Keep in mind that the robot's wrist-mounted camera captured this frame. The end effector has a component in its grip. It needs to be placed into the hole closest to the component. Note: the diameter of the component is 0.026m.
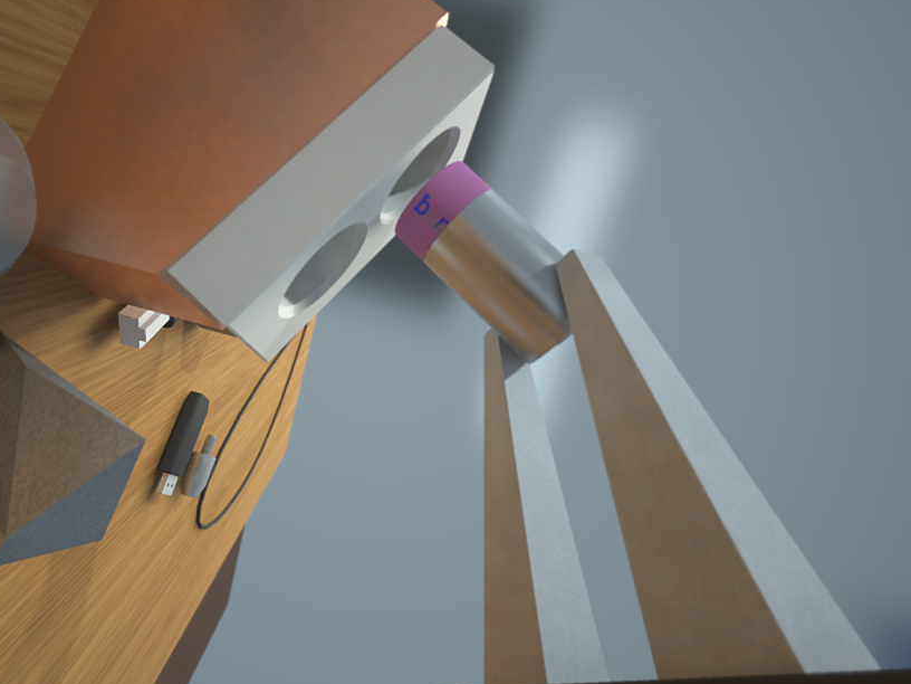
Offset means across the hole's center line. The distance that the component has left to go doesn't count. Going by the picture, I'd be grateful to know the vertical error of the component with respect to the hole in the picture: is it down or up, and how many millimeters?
Down, 3.0 mm
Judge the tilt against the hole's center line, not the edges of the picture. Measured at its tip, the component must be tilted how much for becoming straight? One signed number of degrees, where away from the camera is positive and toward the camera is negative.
-1.8°
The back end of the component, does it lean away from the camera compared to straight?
No
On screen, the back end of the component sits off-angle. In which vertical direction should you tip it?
Up
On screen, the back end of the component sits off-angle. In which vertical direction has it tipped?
Down
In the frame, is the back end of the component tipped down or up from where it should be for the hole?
down
